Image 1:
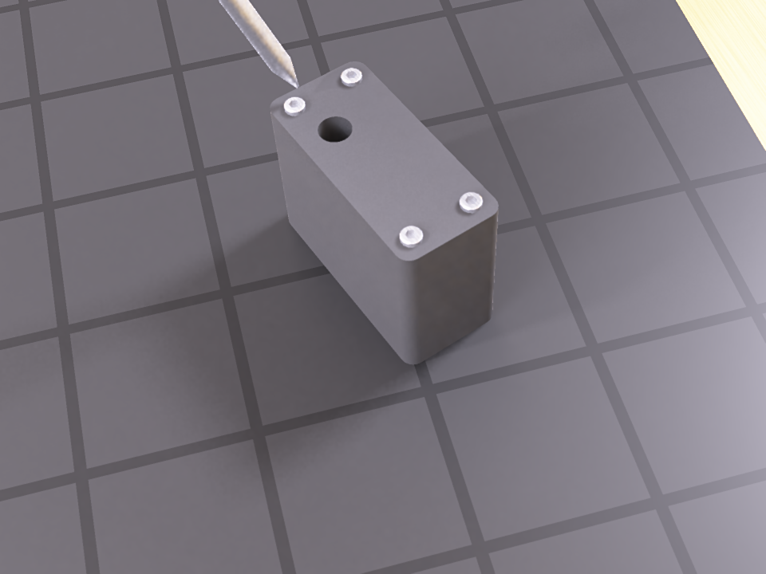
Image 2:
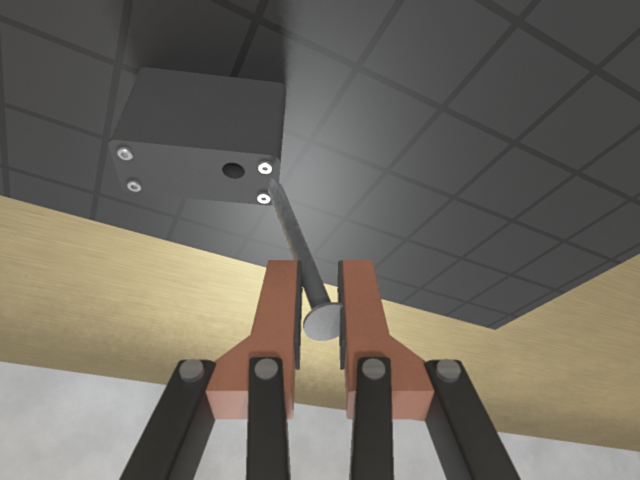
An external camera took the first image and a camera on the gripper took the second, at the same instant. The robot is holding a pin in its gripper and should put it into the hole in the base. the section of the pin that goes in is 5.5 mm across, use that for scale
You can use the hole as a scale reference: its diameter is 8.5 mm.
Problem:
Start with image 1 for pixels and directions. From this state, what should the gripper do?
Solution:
Swing the pin's back end 23 deg to the right and 4 deg toward the viewer, pivoting on its leading end. Shift the pin 7.8 mm to the right and 12.2 mm toward the viewer. Then slide it straight in.

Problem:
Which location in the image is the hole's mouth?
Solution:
(335, 129)

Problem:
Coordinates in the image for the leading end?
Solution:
(297, 86)

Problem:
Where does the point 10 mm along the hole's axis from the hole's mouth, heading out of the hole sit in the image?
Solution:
(331, 100)

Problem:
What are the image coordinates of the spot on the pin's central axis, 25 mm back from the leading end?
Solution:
(244, 15)

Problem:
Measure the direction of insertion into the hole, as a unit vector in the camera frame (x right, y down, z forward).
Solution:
[0.04, 0.58, 0.82]

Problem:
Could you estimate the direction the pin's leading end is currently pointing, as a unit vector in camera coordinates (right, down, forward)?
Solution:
[0.43, 0.53, 0.73]

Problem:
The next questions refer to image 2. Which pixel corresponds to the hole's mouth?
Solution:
(233, 170)

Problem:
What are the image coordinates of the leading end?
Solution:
(271, 178)

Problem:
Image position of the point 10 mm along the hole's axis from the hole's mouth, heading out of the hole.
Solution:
(230, 190)

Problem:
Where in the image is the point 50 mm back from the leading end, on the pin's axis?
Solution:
(303, 260)

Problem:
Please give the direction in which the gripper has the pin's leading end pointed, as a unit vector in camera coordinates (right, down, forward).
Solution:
[-0.26, -0.57, 0.78]

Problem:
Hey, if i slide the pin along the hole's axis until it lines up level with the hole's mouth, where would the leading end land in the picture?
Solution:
(272, 171)

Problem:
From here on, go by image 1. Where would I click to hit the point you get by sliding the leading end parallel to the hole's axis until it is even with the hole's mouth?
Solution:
(299, 97)
